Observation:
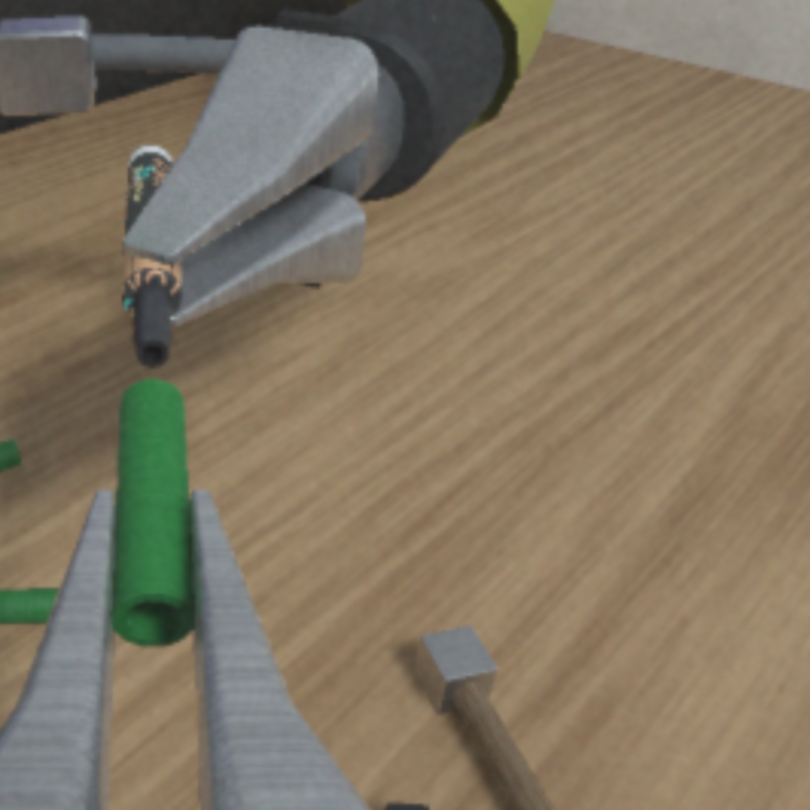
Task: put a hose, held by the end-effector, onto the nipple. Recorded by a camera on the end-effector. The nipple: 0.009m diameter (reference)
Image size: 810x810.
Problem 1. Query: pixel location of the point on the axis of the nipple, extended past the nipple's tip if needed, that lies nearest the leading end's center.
(153, 404)
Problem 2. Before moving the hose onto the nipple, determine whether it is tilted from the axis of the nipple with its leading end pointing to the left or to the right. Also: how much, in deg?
0°
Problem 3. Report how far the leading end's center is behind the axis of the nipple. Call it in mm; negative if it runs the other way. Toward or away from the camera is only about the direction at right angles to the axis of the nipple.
0
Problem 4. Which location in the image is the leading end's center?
(152, 403)
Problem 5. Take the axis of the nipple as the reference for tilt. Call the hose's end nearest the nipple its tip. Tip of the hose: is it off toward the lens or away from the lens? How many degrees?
Toward the lens, 5°
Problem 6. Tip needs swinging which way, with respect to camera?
Away from the camera.
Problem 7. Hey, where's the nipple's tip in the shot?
(152, 354)
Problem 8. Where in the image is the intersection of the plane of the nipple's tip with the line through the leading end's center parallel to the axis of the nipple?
(151, 353)
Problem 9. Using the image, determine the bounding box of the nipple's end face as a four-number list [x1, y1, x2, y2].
[136, 339, 169, 367]
